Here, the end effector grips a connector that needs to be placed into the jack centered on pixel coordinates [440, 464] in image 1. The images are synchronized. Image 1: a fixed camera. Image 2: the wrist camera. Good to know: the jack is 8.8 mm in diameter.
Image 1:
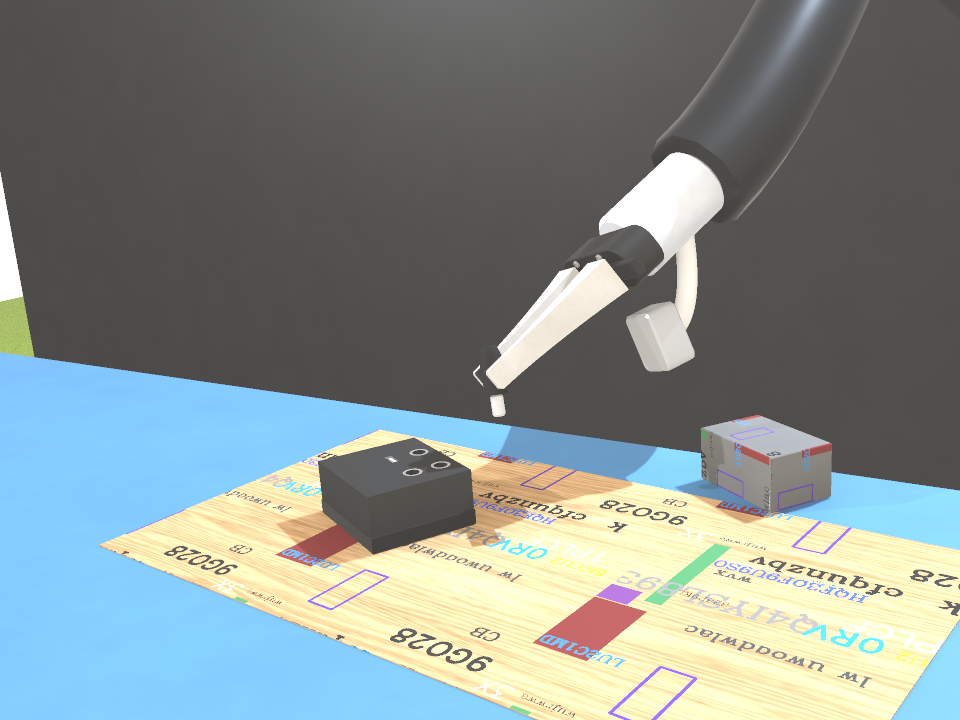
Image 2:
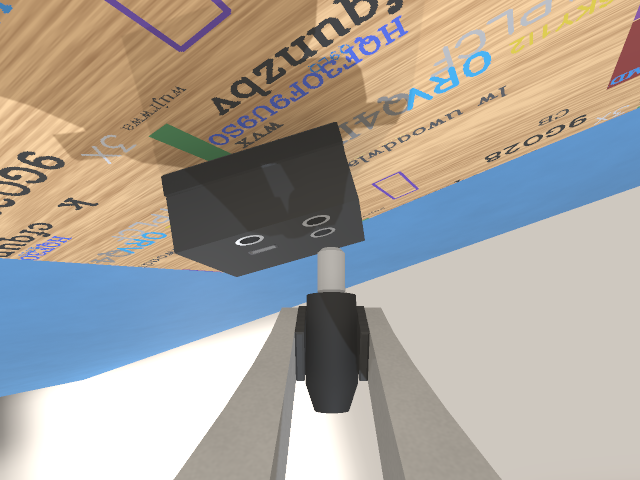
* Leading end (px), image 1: (499, 416)
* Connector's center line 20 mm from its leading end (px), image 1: (494, 385)
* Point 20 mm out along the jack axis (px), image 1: (437, 434)
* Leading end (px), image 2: (331, 249)
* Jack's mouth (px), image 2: (316, 220)
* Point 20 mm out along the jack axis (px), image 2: (328, 265)
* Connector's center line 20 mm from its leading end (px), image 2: (331, 316)
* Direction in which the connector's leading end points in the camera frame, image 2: [0.00, -0.96, 0.27]
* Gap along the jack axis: 24.1 mm
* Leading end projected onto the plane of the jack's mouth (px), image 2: (312, 178)
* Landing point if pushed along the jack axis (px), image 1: (502, 452)
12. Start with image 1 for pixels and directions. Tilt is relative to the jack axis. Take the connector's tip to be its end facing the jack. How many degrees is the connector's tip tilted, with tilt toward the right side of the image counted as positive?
5°
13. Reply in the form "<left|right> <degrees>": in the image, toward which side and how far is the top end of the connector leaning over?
left 5
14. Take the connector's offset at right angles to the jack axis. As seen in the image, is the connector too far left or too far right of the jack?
Too far right
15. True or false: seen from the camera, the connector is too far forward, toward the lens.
False
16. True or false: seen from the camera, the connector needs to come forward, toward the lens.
True
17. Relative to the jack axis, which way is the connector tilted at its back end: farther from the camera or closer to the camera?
Farther
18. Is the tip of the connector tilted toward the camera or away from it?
toward
